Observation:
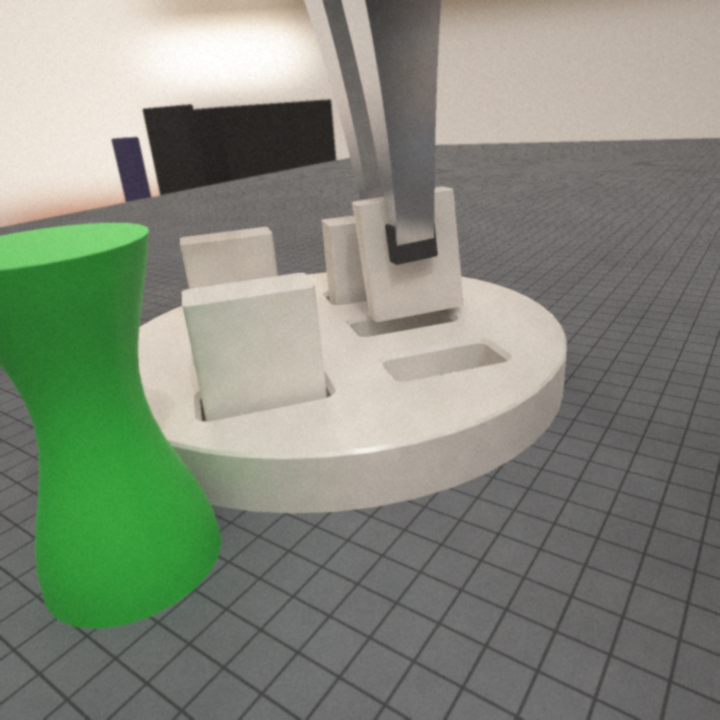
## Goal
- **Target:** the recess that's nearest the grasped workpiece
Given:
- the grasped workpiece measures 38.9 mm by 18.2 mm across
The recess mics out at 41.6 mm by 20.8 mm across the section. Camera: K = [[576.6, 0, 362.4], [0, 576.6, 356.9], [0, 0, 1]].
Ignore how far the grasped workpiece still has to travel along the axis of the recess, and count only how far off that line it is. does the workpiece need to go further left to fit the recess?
yes
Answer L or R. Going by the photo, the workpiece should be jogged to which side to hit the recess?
L
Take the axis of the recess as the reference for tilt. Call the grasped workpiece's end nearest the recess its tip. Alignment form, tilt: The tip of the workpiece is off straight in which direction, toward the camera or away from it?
The tip is off straight by 3° toward the camera.
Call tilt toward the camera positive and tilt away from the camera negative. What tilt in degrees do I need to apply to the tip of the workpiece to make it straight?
-3°
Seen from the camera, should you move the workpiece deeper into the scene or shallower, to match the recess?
Shallower
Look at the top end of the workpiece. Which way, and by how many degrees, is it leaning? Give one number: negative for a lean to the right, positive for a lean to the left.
+5°
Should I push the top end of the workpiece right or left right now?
Right
